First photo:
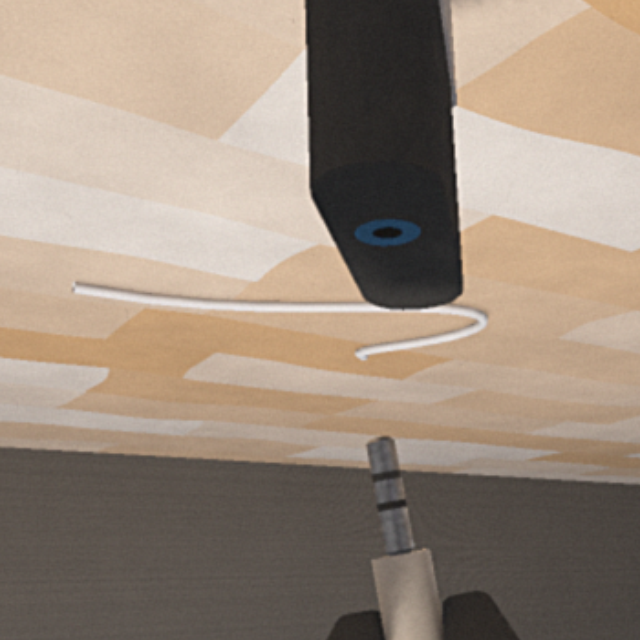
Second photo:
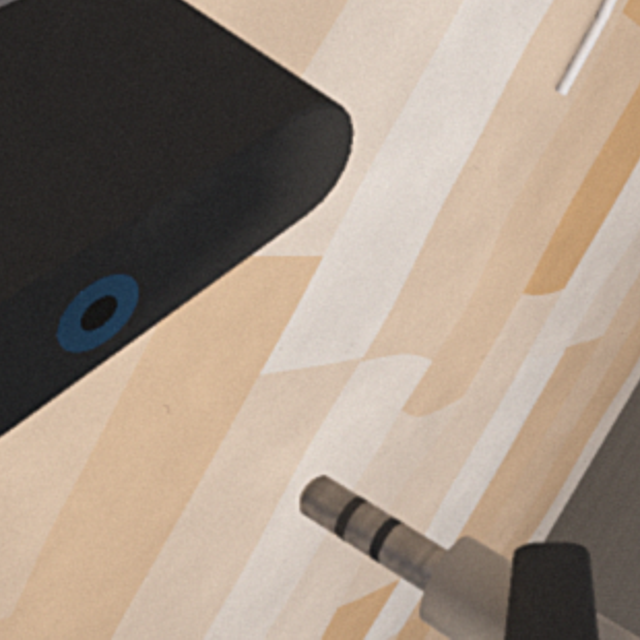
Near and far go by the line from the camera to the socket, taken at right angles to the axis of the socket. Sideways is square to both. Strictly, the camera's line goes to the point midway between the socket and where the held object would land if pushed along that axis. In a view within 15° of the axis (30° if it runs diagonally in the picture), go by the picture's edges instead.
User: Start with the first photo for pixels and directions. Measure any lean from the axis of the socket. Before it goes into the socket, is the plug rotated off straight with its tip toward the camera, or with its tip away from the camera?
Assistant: It's rotated with its tip toward the camera.

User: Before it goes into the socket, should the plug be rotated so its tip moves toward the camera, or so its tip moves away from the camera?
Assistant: It should be rotated so its tip moves away from the camera.

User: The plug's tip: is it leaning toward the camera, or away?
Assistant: toward

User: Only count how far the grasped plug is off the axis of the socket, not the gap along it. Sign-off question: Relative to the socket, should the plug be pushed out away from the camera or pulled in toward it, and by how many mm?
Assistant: In toward the camera, 1 mm

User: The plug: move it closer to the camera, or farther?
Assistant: Closer

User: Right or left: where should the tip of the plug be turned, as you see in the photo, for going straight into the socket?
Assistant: right

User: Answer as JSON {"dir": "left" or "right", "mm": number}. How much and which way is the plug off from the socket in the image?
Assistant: {"dir": "left", "mm": 2}

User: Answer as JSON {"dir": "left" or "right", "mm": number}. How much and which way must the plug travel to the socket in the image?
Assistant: {"dir": "right", "mm": 2}
